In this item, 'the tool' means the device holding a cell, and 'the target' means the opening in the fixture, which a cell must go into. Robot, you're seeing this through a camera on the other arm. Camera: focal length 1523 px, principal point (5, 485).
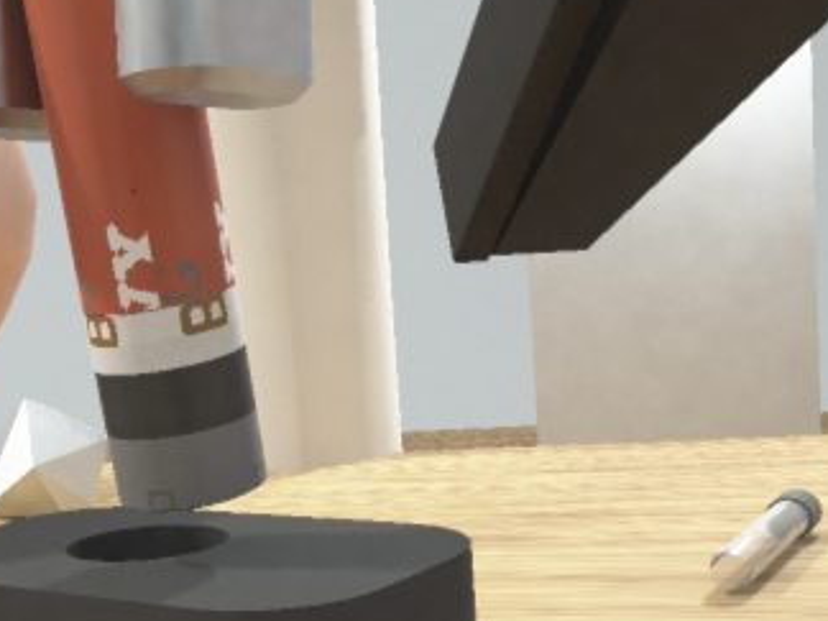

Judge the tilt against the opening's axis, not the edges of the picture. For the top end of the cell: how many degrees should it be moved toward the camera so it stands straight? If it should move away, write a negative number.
-5.0°

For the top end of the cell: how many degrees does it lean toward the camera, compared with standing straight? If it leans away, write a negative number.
+5.0°

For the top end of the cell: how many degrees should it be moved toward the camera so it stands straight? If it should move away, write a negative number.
-5.0°

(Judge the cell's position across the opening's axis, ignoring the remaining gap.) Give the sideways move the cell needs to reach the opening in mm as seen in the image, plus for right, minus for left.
-5.0 mm

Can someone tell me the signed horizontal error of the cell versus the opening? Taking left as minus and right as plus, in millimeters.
+5.0 mm

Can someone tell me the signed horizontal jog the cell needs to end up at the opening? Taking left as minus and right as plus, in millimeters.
-5.0 mm

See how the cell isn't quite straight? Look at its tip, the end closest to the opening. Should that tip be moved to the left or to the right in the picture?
Left

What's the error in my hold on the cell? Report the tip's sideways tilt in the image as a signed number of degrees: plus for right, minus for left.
4.7°

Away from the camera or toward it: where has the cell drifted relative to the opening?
Toward it

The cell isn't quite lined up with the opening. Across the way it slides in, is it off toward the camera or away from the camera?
toward

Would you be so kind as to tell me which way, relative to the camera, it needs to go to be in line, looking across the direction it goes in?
Away from the camera
